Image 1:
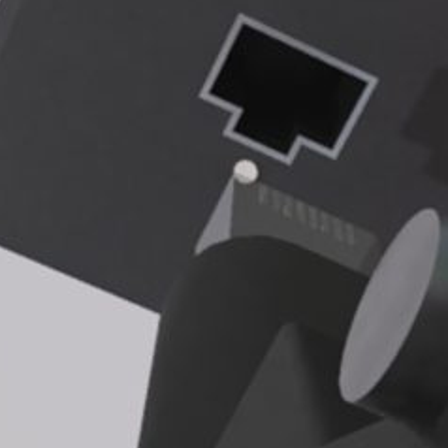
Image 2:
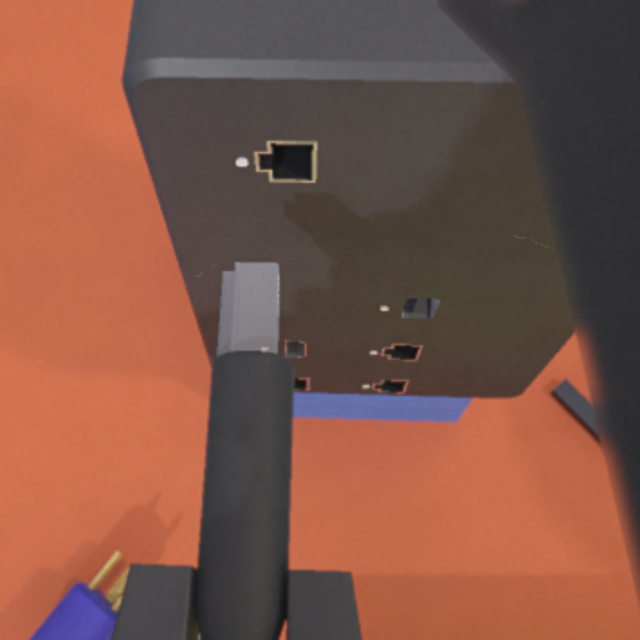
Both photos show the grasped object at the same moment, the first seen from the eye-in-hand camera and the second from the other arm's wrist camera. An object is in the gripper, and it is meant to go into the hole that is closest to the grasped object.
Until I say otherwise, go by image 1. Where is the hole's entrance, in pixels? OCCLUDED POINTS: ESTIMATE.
(288, 87)

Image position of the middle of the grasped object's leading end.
(286, 239)

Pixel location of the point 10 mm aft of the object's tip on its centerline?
(287, 300)

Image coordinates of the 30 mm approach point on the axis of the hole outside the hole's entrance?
(294, 228)

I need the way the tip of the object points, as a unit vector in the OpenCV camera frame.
[0.00, -0.41, 0.91]

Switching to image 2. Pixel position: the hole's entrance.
(292, 162)

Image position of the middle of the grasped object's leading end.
(258, 276)

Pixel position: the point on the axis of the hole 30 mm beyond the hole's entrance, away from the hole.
(286, 331)

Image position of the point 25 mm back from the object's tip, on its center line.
(250, 432)

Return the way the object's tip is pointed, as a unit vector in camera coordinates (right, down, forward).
[0.04, -0.89, 0.45]

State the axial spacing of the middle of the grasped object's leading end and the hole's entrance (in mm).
20.2

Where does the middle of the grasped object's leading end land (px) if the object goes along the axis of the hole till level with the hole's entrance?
(264, 167)

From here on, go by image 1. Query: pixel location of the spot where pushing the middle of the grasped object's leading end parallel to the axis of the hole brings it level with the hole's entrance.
(283, 144)

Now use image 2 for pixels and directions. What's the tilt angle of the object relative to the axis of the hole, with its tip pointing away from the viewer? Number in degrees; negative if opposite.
0

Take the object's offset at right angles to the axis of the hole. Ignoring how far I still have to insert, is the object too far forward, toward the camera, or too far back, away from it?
It's too far back.

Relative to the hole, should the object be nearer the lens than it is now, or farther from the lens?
Nearer

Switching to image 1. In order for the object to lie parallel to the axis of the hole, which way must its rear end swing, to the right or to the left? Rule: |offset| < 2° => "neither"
neither

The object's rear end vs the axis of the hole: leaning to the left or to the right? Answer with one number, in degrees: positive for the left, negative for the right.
0
